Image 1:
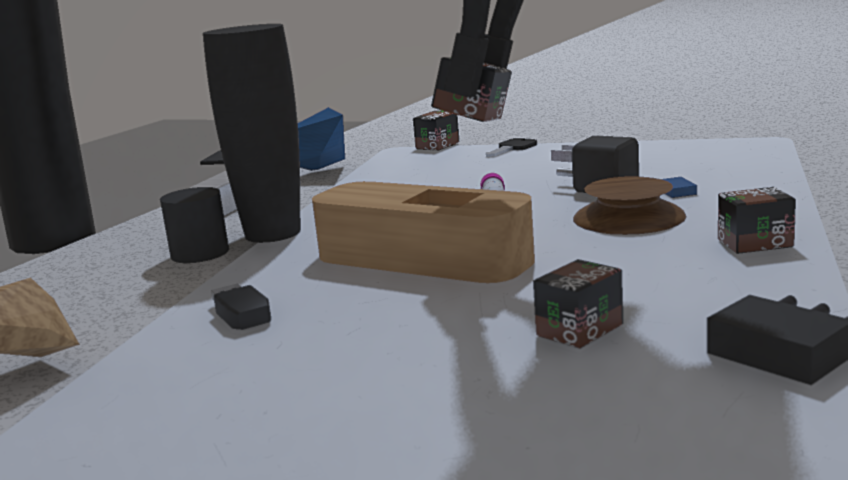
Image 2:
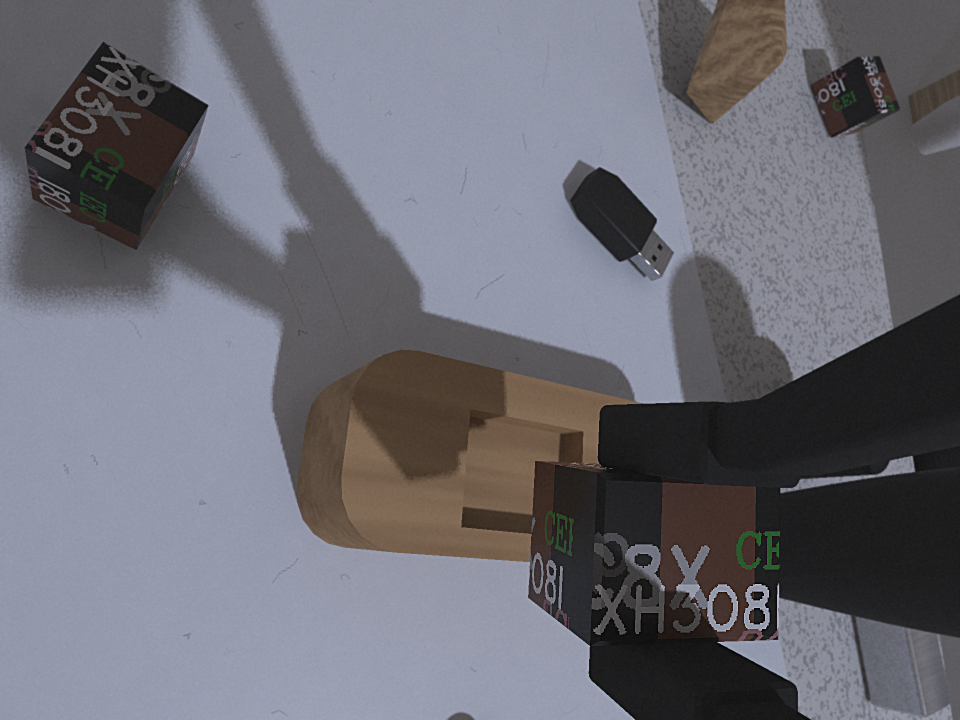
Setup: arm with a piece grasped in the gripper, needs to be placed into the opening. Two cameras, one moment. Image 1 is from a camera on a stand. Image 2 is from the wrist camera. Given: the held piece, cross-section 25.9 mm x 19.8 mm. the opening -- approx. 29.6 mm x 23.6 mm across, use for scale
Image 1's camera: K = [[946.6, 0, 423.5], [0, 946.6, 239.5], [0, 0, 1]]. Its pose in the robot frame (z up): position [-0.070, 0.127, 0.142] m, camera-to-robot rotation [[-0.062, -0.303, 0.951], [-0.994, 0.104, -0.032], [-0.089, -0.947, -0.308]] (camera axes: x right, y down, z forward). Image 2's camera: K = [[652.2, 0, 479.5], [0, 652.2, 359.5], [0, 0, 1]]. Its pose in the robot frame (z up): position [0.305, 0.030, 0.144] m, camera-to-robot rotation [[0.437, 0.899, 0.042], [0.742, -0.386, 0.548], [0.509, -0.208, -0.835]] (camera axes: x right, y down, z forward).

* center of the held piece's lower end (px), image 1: (466, 114)
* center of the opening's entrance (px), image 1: (442, 198)
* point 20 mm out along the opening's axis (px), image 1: (438, 154)
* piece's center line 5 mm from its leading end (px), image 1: (468, 102)
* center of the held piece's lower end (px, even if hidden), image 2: (608, 529)
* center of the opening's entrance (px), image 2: (526, 475)
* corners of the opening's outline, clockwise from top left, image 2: (470, 409), (583, 431), (580, 538), (461, 527)
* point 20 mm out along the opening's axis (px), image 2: (588, 469)
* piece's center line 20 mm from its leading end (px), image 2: (682, 555)
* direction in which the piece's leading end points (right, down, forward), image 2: [-0.27, 0.08, 0.96]
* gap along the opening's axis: 35.8 mm
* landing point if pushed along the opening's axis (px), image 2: (488, 527)
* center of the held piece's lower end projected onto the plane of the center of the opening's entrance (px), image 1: (472, 192)
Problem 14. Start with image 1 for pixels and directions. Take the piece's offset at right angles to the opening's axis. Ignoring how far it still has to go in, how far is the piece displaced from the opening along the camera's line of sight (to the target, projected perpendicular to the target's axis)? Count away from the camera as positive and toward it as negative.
+5.3 mm
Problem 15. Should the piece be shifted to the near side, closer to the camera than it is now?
Yes
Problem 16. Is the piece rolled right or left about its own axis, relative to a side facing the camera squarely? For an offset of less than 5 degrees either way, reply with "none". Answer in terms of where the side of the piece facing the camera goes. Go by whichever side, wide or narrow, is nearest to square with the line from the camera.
left
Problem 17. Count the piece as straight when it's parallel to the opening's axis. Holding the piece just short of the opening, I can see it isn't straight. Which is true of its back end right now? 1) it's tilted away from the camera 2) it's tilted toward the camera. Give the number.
1
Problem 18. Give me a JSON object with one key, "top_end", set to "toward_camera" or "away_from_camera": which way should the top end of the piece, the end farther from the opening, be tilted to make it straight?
{"top_end": "toward_camera"}
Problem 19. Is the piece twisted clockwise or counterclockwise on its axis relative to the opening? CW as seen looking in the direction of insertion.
counterclockwise
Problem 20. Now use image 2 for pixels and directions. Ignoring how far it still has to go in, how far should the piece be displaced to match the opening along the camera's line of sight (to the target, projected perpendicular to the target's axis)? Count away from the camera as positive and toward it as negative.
+10.2 mm
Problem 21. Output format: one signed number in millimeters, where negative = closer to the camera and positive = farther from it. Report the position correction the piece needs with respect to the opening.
10.2
